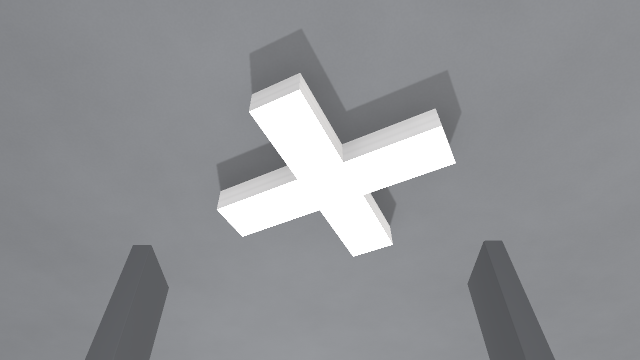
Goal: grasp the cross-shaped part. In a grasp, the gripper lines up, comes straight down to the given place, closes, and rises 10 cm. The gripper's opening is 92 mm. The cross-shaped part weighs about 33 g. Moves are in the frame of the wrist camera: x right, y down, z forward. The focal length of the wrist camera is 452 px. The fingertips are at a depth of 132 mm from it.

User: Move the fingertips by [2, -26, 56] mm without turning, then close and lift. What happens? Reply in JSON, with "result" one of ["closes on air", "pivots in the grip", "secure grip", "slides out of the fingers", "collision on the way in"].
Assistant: {"result": "secure grip"}

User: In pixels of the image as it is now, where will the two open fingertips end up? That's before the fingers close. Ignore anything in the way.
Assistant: [213, 179] and [433, 177]
